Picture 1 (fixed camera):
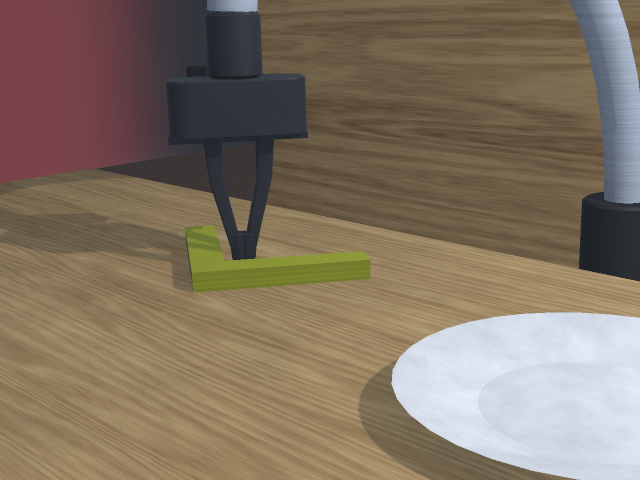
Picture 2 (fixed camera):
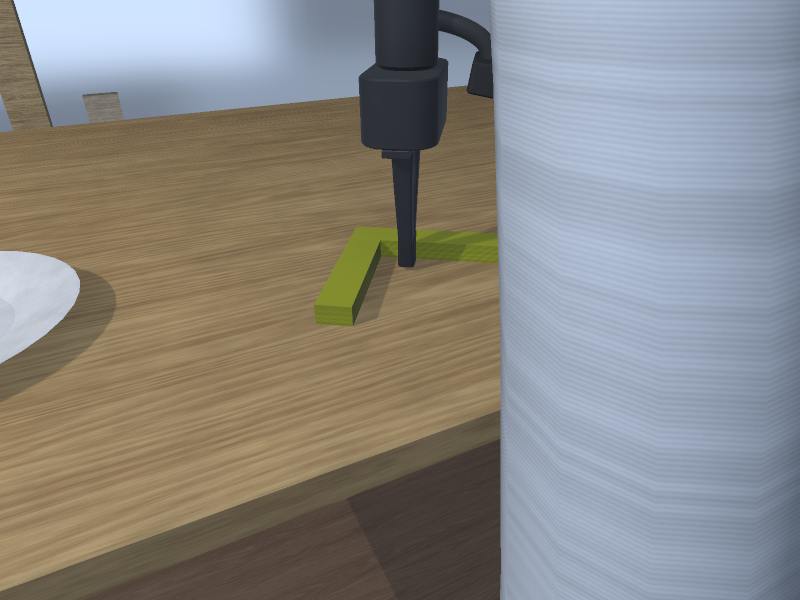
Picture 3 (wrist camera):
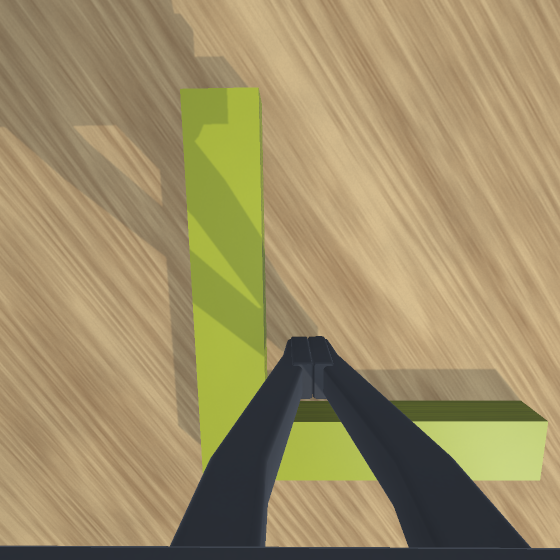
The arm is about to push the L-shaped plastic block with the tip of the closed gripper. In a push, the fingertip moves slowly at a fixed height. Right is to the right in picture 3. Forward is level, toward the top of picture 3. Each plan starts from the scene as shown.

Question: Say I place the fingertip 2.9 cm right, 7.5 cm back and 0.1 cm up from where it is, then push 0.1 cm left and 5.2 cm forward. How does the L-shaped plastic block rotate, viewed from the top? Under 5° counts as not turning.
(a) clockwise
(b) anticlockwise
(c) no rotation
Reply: b

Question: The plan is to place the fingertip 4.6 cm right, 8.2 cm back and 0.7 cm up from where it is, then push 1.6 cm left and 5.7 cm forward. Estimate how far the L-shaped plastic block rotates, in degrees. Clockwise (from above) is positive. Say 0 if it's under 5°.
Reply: -8

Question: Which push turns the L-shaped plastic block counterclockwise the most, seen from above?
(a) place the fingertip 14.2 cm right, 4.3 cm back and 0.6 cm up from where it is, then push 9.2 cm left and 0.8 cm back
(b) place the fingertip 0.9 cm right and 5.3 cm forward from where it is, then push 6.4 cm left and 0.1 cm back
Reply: (b)

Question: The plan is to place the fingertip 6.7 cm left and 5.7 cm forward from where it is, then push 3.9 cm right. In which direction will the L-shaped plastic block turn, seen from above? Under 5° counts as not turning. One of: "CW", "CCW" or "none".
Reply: CW

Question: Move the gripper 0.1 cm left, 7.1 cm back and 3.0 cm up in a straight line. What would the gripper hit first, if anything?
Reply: The L-shaped plastic block

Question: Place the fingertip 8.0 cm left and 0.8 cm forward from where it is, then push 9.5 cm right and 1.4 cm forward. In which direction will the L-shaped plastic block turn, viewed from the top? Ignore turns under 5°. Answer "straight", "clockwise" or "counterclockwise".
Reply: clockwise

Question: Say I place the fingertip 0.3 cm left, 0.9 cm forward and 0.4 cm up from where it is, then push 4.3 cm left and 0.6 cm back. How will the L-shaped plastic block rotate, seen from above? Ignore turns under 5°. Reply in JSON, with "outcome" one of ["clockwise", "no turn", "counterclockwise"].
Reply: {"outcome": "counterclockwise"}

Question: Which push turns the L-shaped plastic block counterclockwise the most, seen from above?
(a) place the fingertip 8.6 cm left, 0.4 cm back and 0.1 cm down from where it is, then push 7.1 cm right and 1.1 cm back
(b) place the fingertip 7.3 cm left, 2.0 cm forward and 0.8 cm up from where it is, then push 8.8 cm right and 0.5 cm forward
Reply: (a)

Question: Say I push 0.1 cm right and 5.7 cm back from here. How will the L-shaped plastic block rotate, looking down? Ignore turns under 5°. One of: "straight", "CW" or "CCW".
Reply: straight

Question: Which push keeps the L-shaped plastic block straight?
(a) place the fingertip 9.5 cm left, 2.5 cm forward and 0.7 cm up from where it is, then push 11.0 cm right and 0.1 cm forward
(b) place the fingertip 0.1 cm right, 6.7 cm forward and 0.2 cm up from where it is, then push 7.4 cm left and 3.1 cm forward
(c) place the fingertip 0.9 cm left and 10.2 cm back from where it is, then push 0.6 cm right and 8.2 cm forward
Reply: (c)

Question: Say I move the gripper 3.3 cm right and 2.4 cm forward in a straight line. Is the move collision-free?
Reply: Yes
